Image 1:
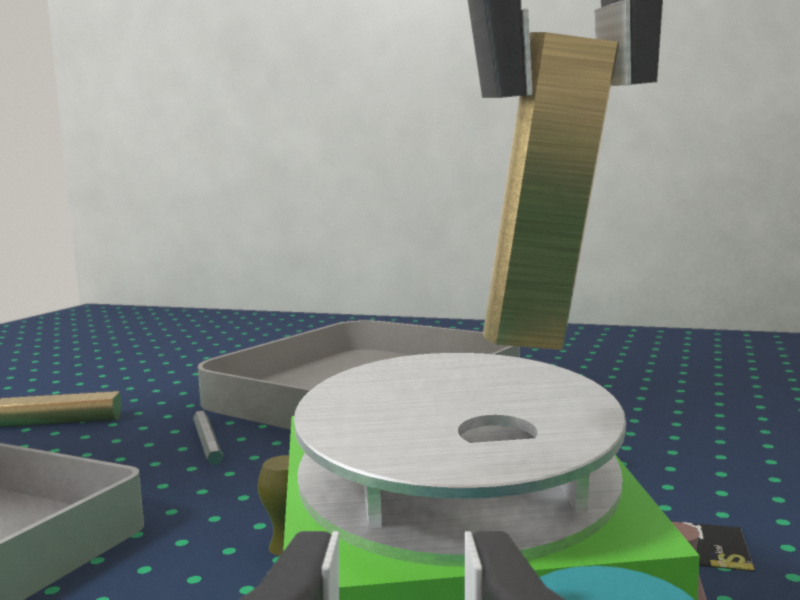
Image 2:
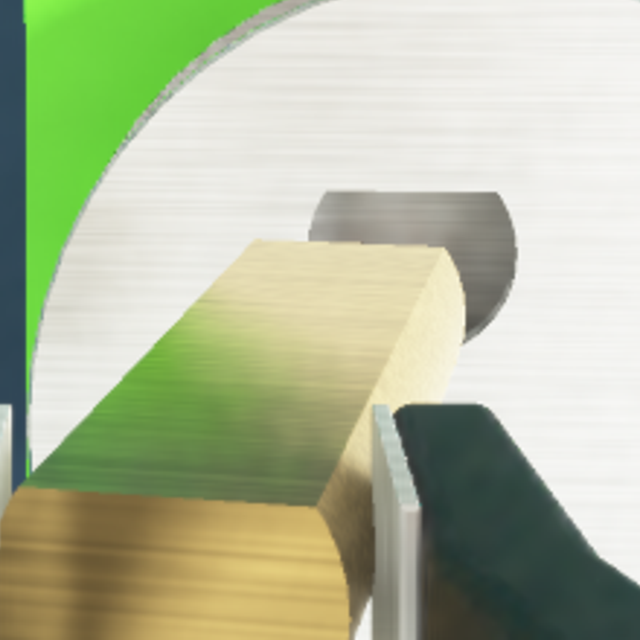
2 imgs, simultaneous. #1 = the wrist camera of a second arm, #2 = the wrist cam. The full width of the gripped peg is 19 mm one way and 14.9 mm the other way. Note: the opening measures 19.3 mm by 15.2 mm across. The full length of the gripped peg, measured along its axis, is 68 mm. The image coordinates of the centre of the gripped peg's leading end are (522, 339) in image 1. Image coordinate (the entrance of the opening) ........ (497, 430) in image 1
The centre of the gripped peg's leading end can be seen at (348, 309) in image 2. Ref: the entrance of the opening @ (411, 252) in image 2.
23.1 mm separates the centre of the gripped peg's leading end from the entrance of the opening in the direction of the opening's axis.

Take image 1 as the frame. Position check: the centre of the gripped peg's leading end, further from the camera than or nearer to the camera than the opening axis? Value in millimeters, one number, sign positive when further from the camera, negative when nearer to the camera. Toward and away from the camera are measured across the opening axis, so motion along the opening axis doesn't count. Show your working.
Image 1: leading end at (522, 339), opening at (497, 430)
Image 2: leading end at (348, 309), opening at (411, 252)
Let g be the gap along the axis, d the offset away from image 1's camera, and s the offset to the right in image 1
s ≈ 5.7 mm
In image 1 it looks 21.4 mm out along the axis: 0.91 g + 0.42 d - 0.01 s = 21.4
In image 2 it looks 3.9 mm out along the axis: 0.21 g + 0.91 d - 0.37 s = 3.9
Solving: g = 23.0 mm, d = 1.3 mm
Final answer: 1.3
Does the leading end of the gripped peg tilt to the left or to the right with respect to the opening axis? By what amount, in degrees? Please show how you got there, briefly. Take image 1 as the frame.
Leading end at (522, 339)
50 mm back along its center line: (559, 123)
If it were straight, that would be at (527, 122)
The difference has a component of 32.1 px to the right
At about 4.64 px/mm, that's 32.1 / 4.64 = 6.9 mm
Its rear end leans asin(6.9 / 50) = 8° that way, so its leading end points to the left
Final answer: 8 degrees left
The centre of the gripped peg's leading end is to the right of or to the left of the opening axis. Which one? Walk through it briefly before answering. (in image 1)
Leading end at (522, 339), opening at (497, 430)
Gap along the axis ≈ 23.1 mm
Pushed straight in, it lands at (521, 429)
Its miss has a component of 23.6 px to the right
Scale that way ≈ 4.15 px/mm
Offset = 23.6 / 4.15 = 5.7 mm
Final answer: Right
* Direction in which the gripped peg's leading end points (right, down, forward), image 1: [-0.12, 0.96, 0.27]
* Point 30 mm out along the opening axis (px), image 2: (423, 335)
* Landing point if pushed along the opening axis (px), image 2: (348, 249)
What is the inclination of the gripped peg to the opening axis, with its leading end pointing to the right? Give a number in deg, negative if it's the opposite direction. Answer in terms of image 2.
8
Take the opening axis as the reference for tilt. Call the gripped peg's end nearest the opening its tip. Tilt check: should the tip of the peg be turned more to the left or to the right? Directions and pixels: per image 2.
left
